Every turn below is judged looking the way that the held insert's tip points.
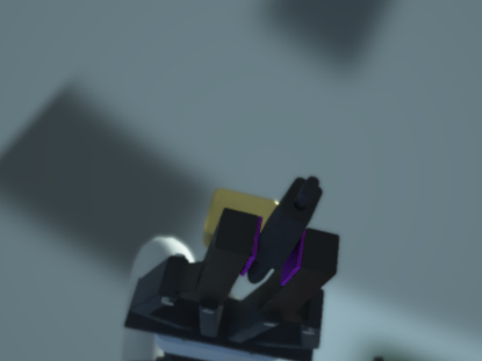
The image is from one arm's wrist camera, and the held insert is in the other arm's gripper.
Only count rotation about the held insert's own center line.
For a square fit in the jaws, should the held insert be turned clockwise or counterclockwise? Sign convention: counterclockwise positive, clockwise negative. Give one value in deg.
-16
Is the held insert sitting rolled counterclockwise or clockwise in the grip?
Counterclockwise
